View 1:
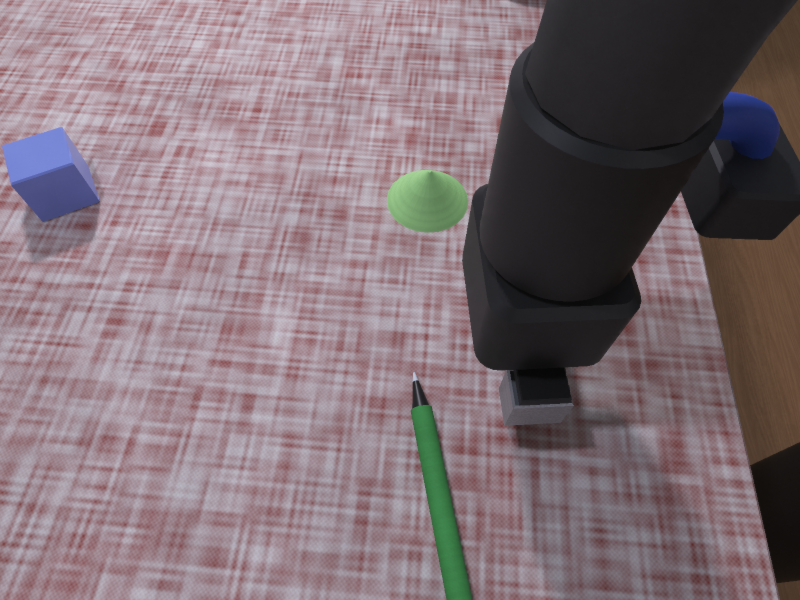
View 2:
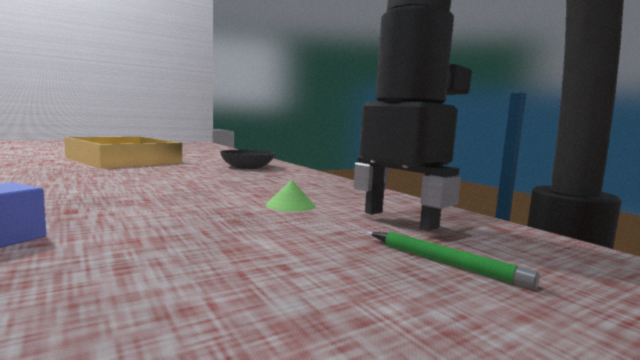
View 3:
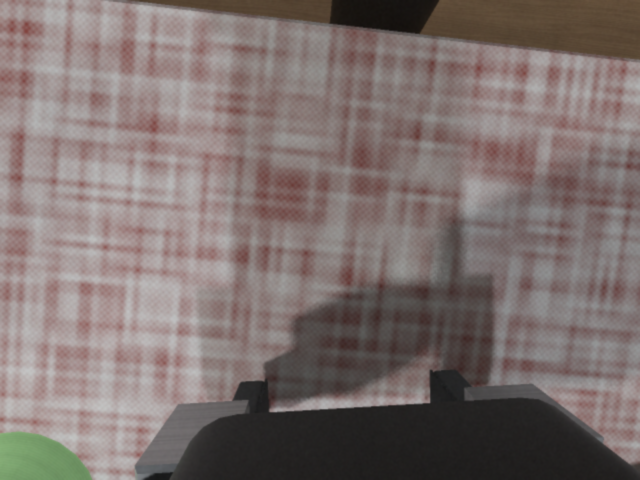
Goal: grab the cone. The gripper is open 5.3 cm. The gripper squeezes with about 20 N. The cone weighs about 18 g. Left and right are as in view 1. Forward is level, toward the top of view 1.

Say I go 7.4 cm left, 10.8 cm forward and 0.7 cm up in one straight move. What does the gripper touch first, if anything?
The cone
